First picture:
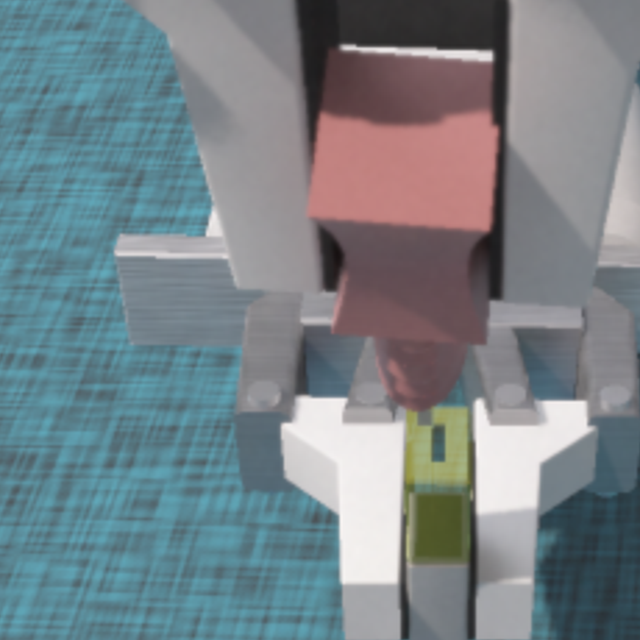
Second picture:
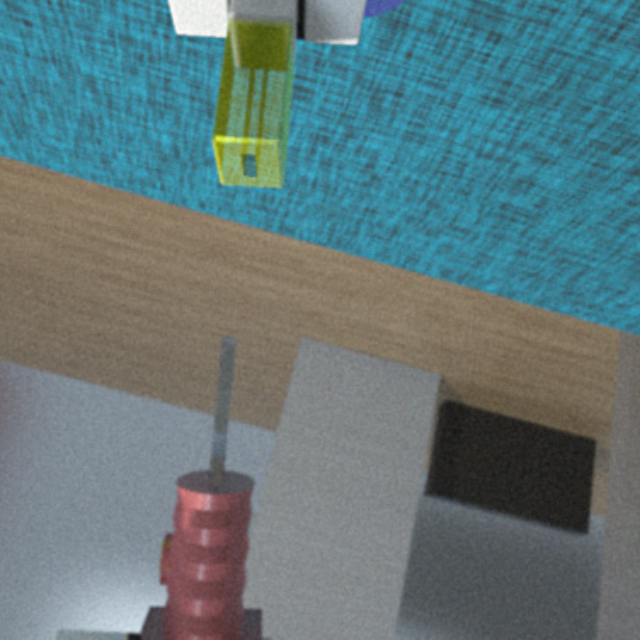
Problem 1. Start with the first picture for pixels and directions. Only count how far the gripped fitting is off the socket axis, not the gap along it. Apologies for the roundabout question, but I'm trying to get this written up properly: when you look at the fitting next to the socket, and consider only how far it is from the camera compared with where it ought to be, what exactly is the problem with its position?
It's too close to the camera

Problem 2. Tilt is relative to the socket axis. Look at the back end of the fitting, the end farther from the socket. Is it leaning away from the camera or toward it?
Toward it

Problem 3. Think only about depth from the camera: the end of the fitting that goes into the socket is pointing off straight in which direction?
Away from the camera

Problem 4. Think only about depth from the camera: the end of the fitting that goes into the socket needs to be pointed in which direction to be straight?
Toward the camera

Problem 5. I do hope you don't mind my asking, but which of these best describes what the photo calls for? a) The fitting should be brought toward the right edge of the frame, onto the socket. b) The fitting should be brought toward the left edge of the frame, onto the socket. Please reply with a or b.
a
